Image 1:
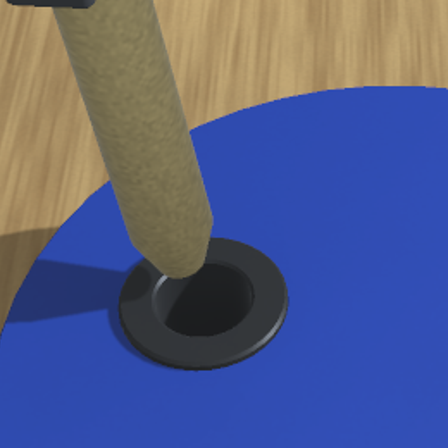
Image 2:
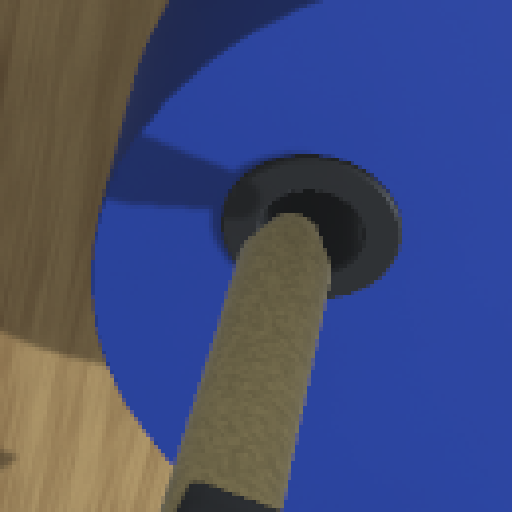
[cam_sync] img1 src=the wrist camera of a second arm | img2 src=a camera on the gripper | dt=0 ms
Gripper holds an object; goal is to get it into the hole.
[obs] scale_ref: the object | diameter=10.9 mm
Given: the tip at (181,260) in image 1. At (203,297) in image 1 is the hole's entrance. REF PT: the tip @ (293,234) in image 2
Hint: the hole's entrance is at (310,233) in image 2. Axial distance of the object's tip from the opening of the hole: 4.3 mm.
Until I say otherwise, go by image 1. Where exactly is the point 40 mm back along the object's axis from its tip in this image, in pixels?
(107,20)
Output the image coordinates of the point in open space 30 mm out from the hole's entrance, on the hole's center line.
(183,130)
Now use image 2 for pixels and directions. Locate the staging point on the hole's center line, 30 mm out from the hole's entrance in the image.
(302,417)
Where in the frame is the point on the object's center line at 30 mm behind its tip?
(247,411)
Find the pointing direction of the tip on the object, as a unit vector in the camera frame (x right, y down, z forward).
[0.27, -0.43, 0.86]
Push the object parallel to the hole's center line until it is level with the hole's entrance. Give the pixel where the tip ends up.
(294,211)
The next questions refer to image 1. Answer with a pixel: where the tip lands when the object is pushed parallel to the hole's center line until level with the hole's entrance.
(184,282)
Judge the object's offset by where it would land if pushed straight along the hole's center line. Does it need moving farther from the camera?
No.
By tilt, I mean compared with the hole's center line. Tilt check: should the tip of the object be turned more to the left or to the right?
left
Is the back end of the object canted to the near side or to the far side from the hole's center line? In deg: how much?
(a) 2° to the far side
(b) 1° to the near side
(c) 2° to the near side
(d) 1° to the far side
a
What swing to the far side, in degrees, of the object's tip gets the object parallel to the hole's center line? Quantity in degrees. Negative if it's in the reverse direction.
2
